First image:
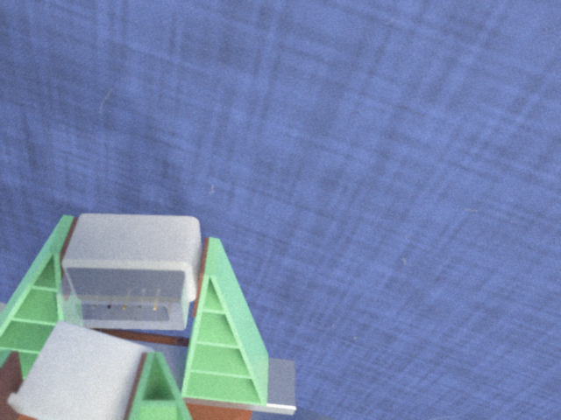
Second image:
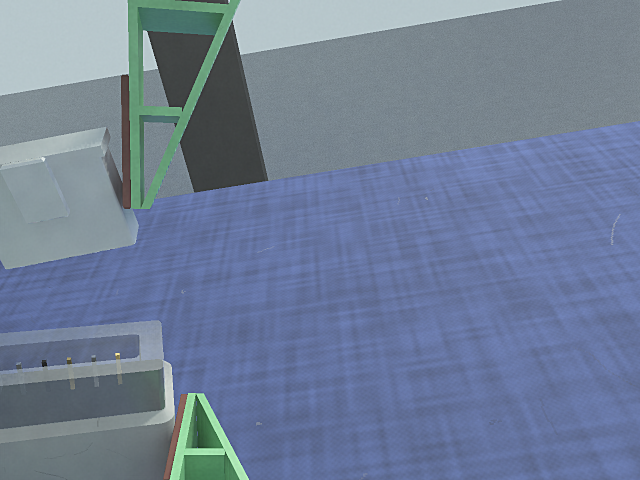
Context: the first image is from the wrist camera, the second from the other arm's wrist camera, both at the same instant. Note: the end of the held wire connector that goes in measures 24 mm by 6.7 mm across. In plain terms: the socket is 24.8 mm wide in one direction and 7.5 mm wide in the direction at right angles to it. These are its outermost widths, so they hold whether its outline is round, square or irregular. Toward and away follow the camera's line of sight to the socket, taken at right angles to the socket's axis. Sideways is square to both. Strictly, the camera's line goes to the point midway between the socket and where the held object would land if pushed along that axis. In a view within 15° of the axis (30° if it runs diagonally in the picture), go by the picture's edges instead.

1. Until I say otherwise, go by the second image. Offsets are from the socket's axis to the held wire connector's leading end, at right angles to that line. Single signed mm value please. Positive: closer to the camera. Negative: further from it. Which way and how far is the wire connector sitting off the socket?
-11.0
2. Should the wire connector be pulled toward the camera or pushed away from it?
pulled
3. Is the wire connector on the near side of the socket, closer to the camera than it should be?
No
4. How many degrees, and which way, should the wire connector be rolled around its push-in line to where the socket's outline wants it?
7.0° counterclockwise.
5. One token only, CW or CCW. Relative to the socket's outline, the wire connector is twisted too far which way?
CW
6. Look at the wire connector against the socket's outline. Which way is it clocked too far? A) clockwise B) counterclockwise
A
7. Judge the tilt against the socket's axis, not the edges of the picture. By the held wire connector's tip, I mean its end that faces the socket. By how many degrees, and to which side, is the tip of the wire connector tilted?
14.8° to the right
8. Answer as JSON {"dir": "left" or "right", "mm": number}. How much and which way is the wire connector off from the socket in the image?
{"dir": "right", "mm": 3.3}
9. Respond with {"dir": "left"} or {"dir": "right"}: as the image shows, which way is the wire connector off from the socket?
{"dir": "right"}
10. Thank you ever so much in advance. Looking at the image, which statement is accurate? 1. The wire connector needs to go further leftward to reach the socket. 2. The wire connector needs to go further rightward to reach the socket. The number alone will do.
1
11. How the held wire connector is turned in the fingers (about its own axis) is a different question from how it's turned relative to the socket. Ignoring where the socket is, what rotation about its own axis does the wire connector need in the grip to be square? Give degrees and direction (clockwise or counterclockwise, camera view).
3.5° counterclockwise
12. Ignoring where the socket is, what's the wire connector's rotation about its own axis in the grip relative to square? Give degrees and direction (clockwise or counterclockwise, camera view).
3.5° clockwise
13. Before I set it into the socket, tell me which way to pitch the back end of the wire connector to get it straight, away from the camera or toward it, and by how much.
Away from the camera by 4.9°
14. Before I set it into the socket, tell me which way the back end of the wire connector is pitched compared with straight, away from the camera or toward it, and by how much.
Toward the camera by 4.9°
